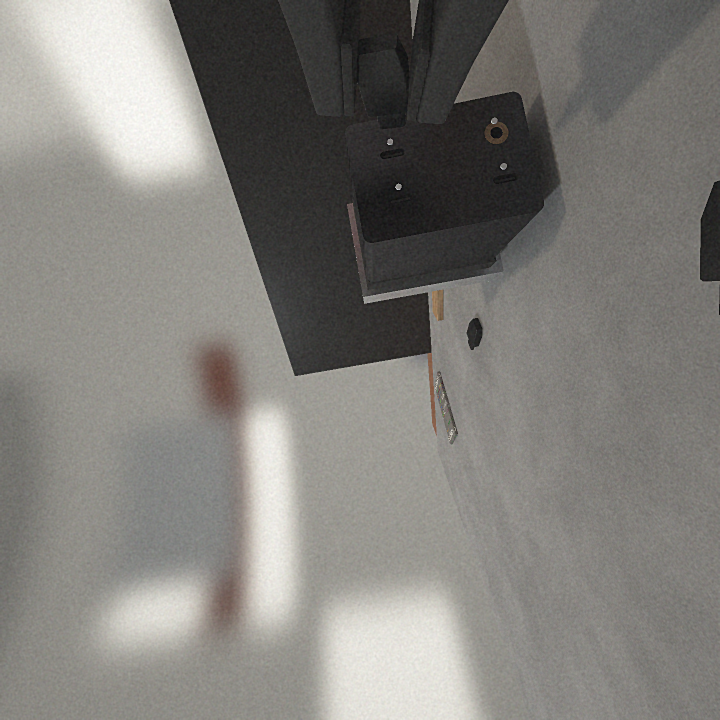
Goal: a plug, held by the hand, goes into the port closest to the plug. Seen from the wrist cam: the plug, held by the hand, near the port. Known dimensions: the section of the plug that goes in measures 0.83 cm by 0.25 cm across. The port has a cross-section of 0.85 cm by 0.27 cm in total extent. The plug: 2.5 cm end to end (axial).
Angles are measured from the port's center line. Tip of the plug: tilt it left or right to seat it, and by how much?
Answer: Left by 11°
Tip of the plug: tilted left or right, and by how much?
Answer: Right by 11°
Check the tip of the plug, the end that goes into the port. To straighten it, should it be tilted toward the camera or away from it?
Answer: Toward the camera
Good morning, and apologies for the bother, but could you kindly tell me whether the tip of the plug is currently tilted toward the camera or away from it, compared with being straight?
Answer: Away
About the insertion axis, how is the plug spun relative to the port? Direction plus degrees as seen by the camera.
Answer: CW 14°
